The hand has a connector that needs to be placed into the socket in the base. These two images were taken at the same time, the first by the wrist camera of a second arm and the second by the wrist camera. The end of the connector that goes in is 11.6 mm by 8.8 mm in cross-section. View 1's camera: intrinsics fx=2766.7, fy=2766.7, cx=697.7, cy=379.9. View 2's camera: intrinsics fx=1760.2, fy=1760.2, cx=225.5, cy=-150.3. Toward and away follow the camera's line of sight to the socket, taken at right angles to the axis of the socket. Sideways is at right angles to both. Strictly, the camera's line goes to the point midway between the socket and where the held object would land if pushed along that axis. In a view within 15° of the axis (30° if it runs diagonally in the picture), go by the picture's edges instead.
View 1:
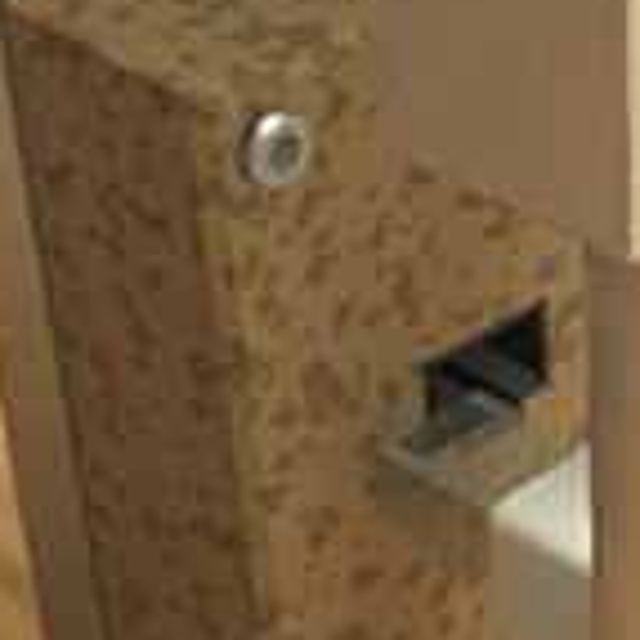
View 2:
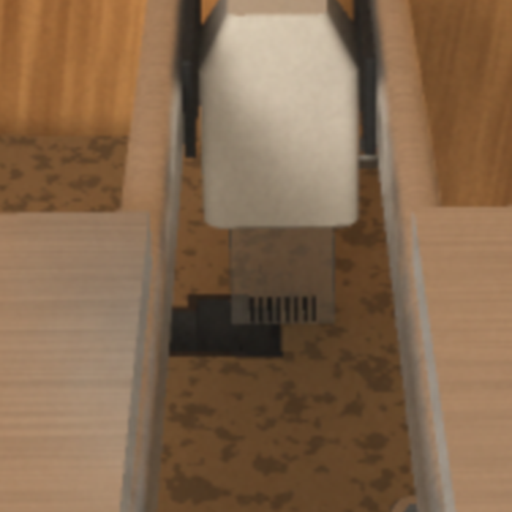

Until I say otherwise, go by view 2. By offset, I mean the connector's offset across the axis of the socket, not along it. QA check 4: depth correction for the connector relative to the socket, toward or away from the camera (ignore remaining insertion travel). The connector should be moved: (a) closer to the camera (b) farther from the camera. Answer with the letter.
a
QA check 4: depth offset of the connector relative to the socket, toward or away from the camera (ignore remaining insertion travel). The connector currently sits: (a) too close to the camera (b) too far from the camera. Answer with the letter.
b
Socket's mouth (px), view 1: [488, 374]
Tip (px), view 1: [428, 452]
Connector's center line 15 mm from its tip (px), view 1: [562, 524]
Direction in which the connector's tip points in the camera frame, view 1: [-0.75, -0.36, 0.55]
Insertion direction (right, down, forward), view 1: [-0.72, -0.38, 0.58]
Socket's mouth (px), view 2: [219, 331]
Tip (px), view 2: [283, 307]
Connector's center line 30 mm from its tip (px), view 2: [278, 79]
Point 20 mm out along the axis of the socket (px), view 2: [222, 180]
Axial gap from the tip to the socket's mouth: 0 mm
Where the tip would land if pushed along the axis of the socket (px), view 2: [282, 310]
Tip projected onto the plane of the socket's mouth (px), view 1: [425, 450]
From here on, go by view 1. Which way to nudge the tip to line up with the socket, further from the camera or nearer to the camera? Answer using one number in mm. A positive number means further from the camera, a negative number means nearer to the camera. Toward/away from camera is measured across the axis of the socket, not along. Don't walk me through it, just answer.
2
